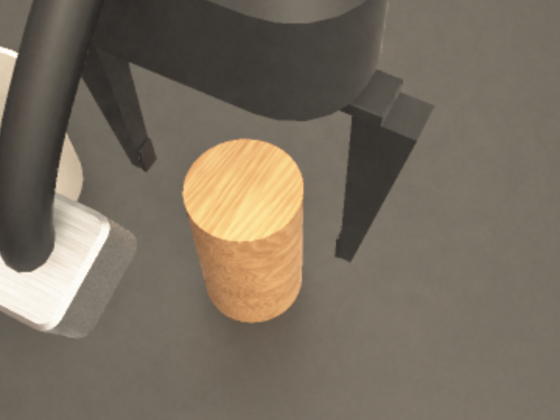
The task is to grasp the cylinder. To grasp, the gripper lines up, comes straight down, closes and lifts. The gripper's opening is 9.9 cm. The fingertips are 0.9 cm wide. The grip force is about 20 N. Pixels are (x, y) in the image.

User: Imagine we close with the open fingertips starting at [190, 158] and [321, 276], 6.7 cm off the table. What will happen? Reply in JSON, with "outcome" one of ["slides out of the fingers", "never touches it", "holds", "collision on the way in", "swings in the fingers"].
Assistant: {"outcome": "holds"}
